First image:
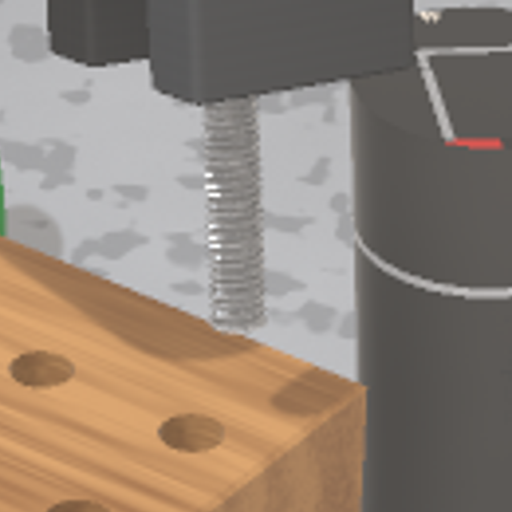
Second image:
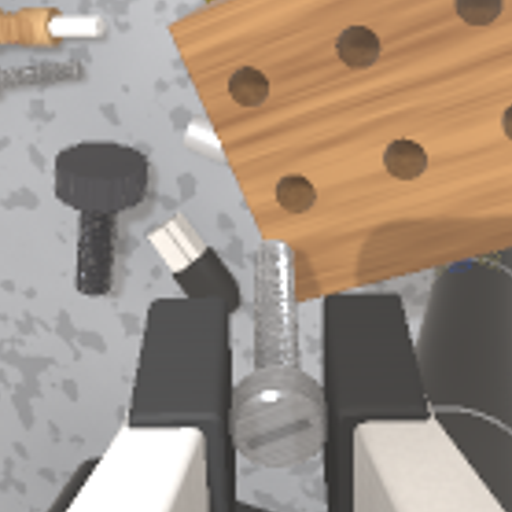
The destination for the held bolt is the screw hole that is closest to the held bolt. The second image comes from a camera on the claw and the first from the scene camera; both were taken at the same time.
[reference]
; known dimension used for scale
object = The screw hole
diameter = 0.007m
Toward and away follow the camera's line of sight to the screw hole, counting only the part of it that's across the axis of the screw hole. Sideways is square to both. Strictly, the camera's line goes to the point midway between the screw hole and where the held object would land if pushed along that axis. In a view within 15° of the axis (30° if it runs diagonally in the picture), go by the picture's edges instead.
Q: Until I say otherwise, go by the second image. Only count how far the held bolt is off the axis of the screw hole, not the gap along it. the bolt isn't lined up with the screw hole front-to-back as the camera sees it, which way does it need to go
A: forward, toward the camera
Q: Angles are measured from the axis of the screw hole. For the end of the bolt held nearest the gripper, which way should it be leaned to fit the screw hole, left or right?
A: left
